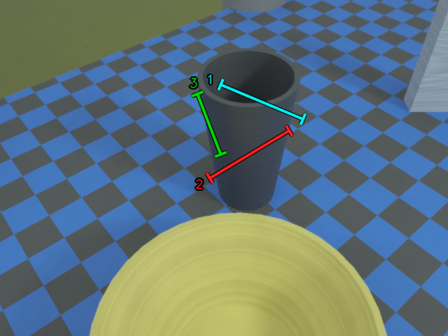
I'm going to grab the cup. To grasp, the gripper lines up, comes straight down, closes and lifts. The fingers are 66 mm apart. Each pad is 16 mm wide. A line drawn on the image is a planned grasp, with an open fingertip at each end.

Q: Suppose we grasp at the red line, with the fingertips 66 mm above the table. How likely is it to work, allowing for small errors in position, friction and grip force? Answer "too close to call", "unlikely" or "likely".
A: unlikely
